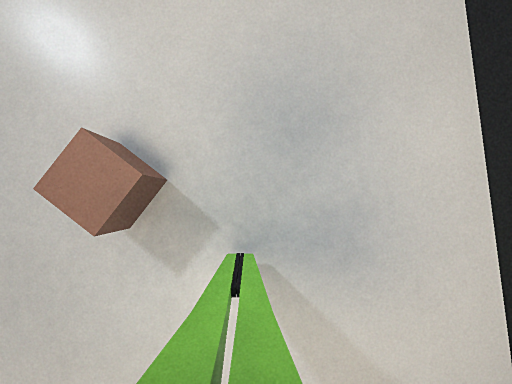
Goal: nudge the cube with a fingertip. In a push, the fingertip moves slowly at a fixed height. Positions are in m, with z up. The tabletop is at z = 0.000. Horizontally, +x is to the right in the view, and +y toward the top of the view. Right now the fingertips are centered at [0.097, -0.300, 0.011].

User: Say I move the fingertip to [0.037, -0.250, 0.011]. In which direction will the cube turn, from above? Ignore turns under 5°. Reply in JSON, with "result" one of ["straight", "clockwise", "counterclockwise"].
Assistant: {"result": "counterclockwise"}
